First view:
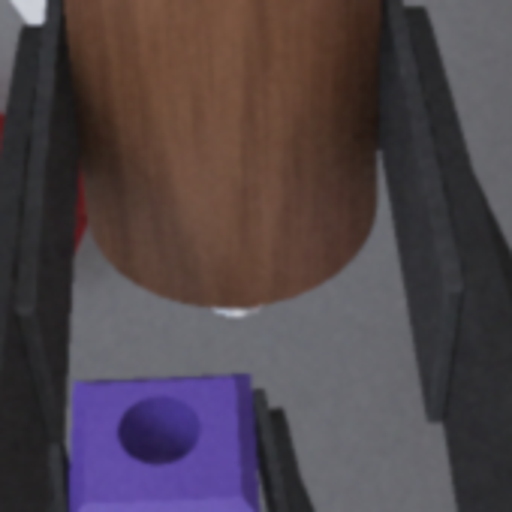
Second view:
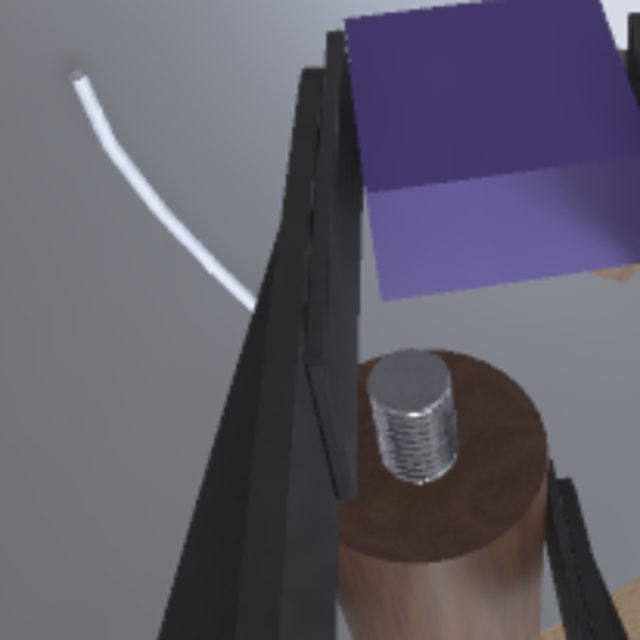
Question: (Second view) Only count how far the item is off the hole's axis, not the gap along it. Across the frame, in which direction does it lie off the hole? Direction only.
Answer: left
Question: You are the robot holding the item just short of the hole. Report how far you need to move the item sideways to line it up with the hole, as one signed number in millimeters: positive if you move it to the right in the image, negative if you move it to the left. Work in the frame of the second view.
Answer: +11 mm
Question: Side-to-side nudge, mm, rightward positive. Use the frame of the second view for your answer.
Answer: 11 mm
